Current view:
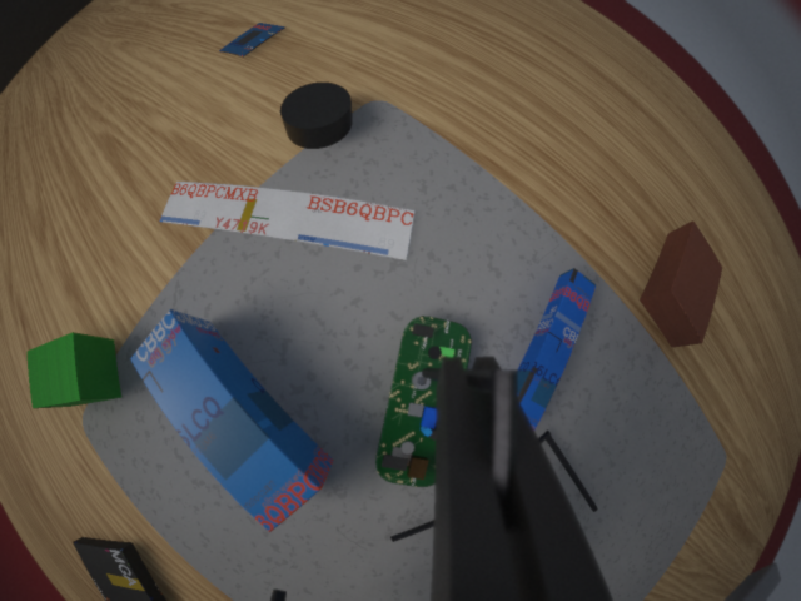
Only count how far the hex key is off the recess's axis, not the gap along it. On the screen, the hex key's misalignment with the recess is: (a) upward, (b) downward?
(a) upward
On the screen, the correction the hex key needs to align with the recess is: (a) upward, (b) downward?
(b) downward
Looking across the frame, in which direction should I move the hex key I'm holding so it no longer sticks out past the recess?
To the right.
